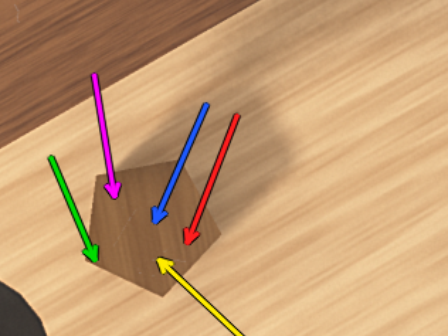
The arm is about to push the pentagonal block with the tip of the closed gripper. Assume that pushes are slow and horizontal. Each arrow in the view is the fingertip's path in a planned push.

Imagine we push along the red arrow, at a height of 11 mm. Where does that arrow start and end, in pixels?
From (237, 115) to (187, 242)

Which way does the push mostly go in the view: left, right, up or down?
down

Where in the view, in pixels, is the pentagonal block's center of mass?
(150, 224)

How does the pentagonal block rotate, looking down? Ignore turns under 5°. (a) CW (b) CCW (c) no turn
a
